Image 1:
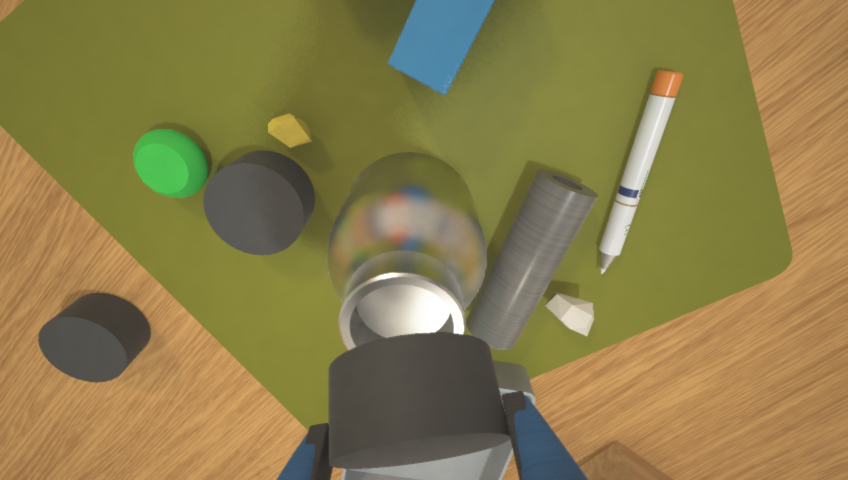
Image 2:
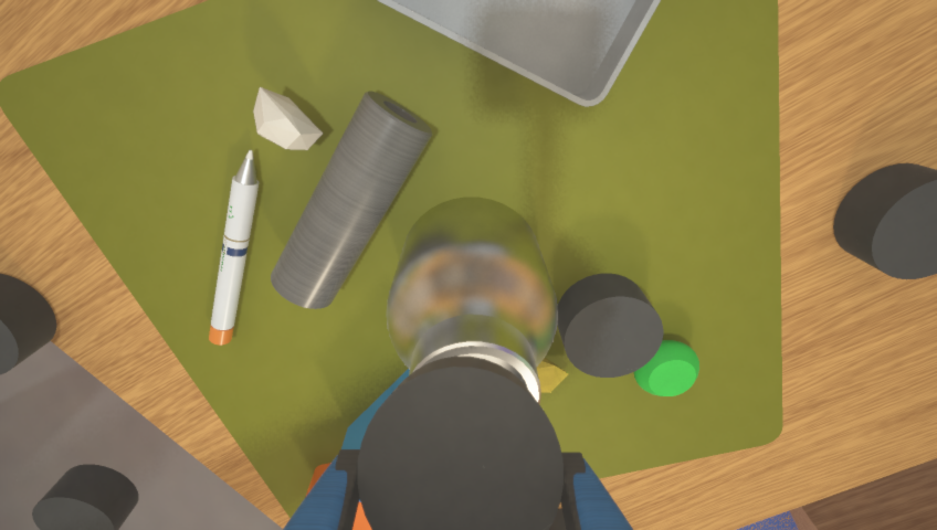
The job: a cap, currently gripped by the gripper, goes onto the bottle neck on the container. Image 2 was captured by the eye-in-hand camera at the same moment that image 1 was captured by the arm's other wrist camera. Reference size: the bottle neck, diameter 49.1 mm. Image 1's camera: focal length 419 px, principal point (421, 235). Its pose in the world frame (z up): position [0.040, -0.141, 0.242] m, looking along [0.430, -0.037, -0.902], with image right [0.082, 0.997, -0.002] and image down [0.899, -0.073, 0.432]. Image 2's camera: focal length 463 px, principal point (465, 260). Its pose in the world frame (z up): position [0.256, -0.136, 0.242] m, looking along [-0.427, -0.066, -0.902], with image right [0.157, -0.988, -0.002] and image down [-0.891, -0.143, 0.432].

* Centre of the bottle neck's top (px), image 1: (402, 329)
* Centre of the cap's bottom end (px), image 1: (410, 363)
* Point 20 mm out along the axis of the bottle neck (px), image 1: (399, 366)
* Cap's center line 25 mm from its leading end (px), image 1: (420, 443)
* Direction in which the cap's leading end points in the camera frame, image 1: [-0.13, -0.82, 0.55]
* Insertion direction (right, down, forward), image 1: [0.00, -0.43, 0.90]
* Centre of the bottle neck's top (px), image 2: (473, 399)
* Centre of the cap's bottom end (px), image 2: (462, 441)
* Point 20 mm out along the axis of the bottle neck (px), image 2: (474, 442)
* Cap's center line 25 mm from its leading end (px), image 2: (460, 468)
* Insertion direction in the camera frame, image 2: [0.00, -0.43, 0.90]
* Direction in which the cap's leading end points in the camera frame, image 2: [0.01, 0.10, 1.00]
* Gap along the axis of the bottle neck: 1.95 cm
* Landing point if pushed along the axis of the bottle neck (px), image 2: (462, 399)
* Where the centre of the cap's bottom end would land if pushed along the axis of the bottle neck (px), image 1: (411, 327)
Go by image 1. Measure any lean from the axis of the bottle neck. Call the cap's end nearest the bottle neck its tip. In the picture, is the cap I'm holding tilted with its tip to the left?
Yes
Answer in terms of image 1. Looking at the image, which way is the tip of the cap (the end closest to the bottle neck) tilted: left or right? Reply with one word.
left
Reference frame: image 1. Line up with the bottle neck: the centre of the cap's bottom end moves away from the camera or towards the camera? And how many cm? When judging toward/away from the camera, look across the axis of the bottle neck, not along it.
Away, 0.13 cm
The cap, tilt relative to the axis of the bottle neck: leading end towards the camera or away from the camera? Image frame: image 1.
Towards
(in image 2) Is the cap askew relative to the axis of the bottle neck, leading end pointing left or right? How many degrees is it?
0°
